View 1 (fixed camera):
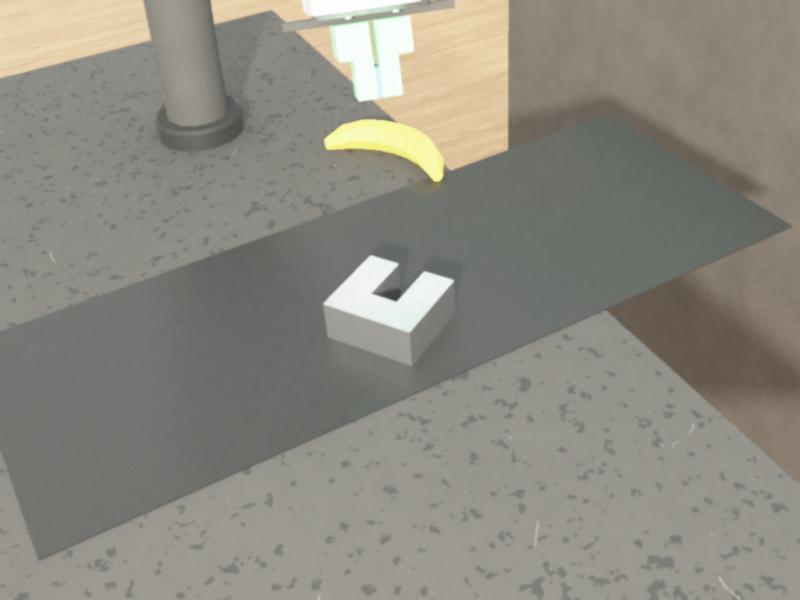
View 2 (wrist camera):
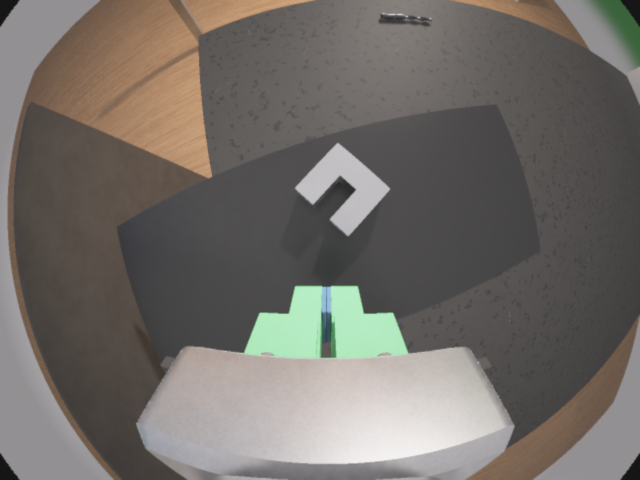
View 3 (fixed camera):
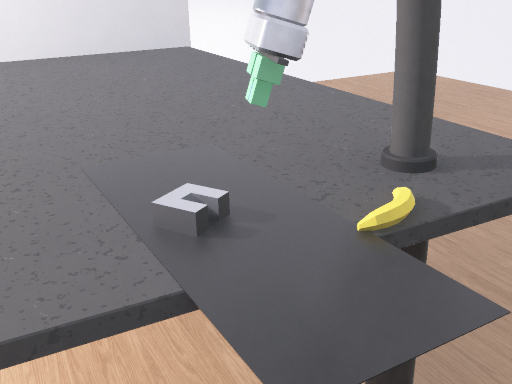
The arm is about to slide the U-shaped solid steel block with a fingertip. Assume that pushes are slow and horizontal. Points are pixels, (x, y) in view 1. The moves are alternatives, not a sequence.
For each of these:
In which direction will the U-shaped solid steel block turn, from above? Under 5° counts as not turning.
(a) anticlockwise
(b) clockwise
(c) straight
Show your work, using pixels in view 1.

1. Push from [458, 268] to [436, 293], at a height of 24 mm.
Center of mass: [388, 311]
Looking along the push, its line passes 28 mm left of the center of mass.
Pushing on the left turns it clockwise.
Answer: b

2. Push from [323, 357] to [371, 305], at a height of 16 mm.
Center of mass: [388, 311]
Looking along the push, its line passes 15 mm left of the center of mass.
Pushing on the left turns it clockwise.
Answer: b

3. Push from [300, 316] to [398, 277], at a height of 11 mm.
Center of mass: [388, 311]
Looking along the push, its line passes 38 mm left of the center of mass.
Pushing on the left turns it clockwise.
Answer: b
